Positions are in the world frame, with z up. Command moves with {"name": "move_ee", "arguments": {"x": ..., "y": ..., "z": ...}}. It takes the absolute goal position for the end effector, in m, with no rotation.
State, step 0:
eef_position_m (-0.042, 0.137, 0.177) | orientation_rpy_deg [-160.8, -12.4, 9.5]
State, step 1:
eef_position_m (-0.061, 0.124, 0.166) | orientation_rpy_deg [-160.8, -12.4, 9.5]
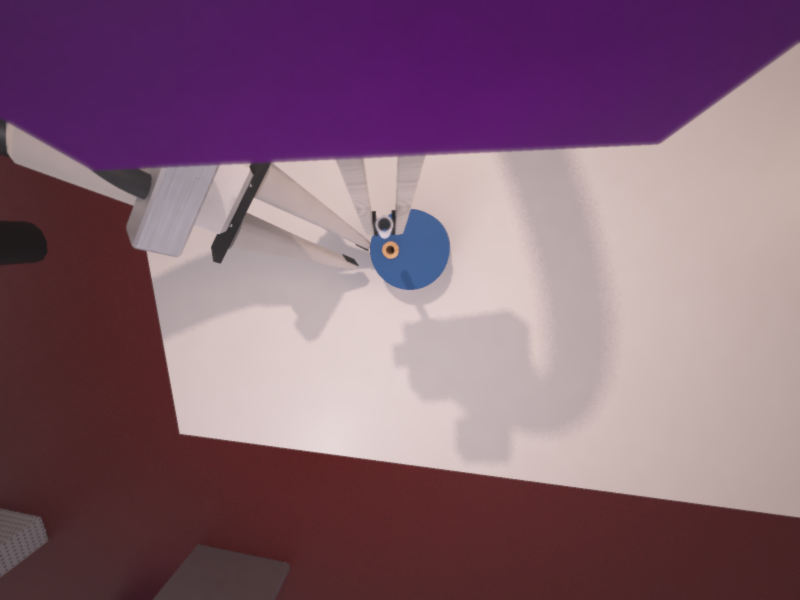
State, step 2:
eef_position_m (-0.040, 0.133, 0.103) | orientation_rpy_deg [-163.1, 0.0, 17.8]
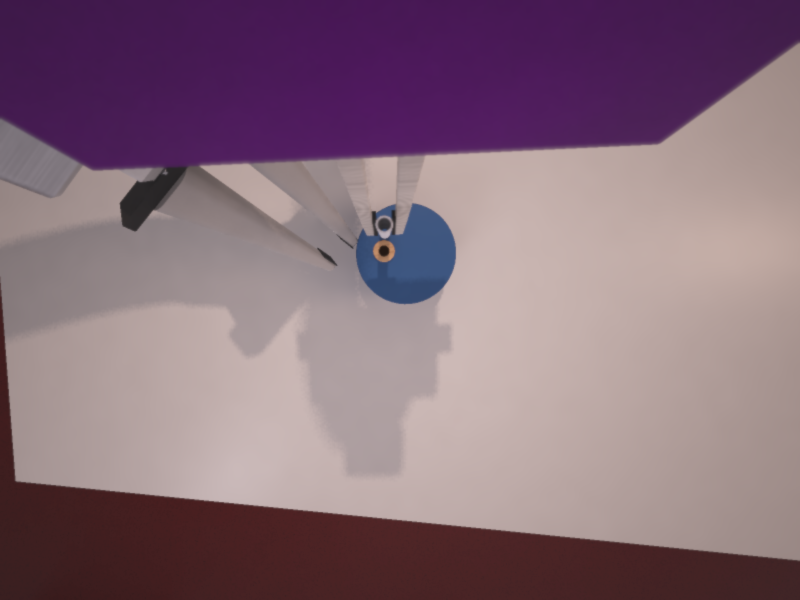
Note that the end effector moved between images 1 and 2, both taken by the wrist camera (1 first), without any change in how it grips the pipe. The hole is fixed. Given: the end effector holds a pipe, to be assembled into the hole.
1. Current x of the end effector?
-0.040
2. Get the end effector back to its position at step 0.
{"name": "move_ee", "arguments": {"x": -0.042, "y": 0.137, "z": 0.177}}
